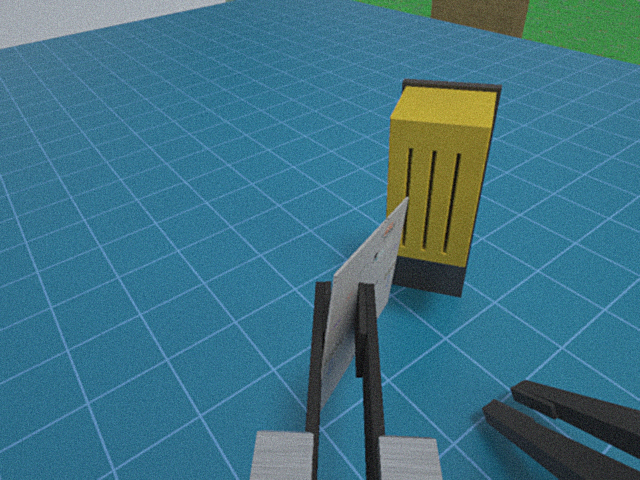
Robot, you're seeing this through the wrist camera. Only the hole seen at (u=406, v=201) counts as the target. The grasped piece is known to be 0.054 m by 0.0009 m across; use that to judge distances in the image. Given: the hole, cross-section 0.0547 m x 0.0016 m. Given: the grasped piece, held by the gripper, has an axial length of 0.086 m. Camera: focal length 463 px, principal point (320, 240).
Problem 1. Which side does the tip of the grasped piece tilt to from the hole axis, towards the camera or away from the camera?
away

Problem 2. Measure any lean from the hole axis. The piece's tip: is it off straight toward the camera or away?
Away, by 16°.

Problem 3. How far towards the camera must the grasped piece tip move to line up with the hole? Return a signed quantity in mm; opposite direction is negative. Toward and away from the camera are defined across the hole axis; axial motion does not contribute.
16.4

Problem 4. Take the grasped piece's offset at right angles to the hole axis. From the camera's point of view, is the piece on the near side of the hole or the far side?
The far side.

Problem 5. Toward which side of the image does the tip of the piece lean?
Right

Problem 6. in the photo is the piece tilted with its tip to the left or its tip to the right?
right

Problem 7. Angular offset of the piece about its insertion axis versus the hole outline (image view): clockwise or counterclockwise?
clockwise
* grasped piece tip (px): (396, 252)
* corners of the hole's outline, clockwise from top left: (408, 150), (412, 150), (404, 245), (401, 245)
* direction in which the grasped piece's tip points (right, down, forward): [0.40, -0.34, 0.85]

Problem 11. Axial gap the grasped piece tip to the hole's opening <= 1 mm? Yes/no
no
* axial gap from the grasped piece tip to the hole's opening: 17.4 mm
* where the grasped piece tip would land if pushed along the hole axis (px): (404, 229)
